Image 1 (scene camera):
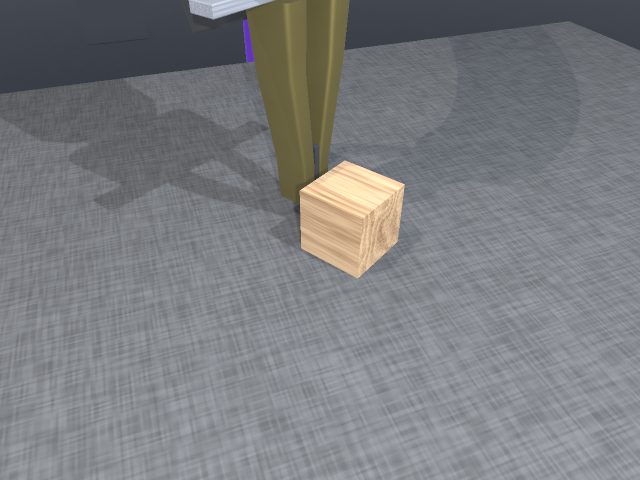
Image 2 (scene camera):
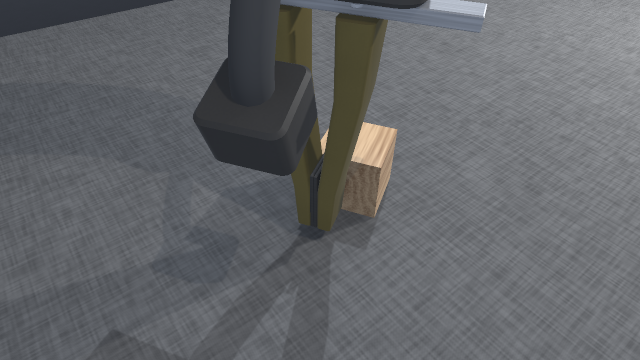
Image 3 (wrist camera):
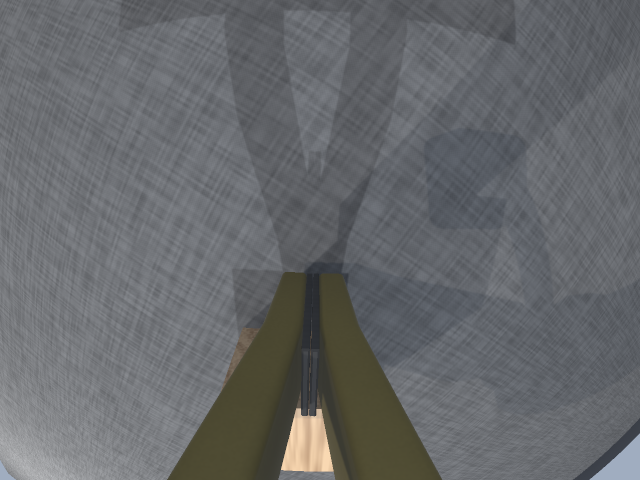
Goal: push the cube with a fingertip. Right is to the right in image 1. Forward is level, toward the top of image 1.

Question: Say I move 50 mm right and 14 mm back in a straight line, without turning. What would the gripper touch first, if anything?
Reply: The cube
